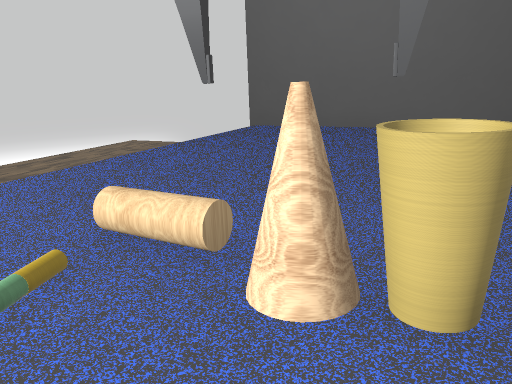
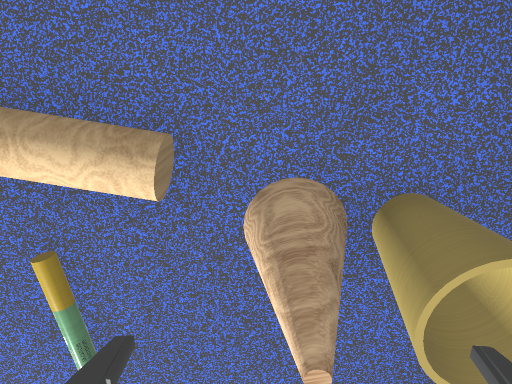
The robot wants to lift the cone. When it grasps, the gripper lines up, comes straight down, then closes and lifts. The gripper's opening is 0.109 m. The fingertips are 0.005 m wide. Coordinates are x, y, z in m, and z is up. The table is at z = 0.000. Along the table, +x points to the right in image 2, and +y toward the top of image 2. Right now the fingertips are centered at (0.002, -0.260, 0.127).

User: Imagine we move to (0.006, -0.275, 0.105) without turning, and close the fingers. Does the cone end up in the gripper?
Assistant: Yes.

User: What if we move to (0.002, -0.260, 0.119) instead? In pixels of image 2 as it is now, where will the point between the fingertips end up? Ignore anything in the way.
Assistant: (298, 328)

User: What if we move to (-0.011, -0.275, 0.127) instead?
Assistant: (259, 378)

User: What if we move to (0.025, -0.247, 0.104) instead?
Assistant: (358, 274)
